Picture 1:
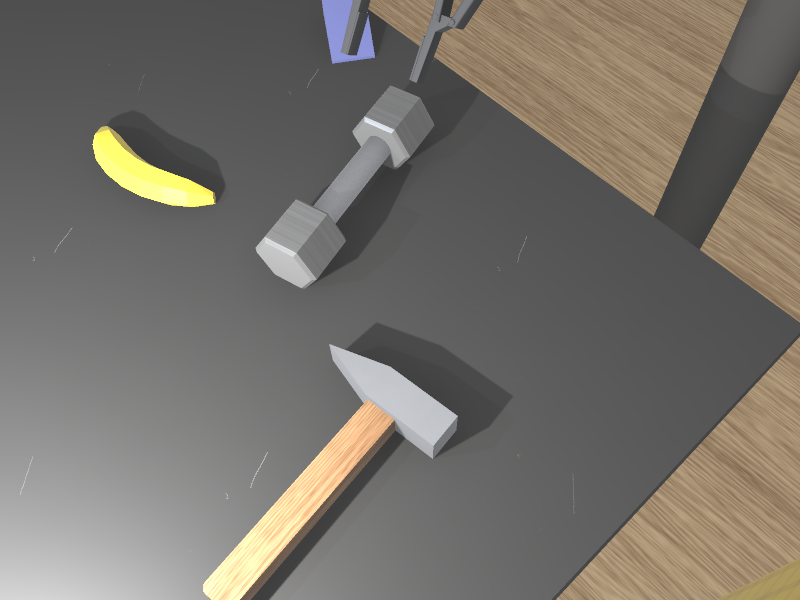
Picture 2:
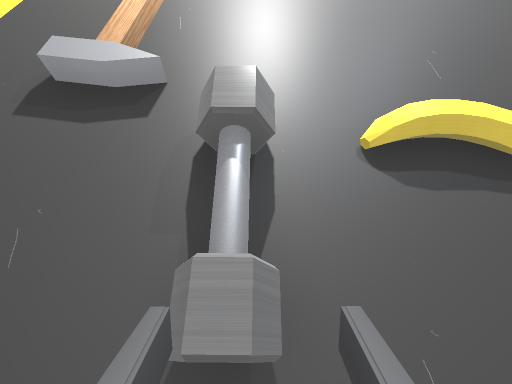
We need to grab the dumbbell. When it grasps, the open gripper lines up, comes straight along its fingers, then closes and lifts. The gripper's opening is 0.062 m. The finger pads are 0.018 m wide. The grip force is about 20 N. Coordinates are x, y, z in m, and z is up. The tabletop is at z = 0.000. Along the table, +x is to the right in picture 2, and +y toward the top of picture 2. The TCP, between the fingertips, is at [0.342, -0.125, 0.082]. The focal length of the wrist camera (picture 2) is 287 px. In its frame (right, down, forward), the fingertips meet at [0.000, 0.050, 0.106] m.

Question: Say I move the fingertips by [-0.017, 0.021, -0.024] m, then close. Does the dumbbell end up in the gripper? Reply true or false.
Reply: false

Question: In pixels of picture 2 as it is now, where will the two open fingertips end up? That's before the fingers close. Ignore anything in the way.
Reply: [154, 283] and [284, 283]

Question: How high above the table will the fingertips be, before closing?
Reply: 0.058 m
